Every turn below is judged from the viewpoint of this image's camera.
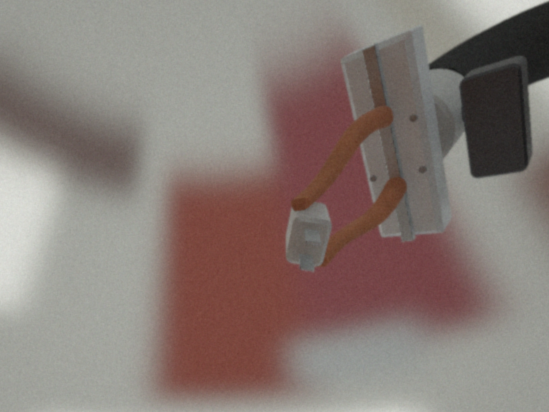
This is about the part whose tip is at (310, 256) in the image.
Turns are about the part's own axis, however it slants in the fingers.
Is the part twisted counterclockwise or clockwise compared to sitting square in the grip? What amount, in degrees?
Clockwise, 27°
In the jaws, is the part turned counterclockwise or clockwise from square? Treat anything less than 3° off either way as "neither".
Clockwise
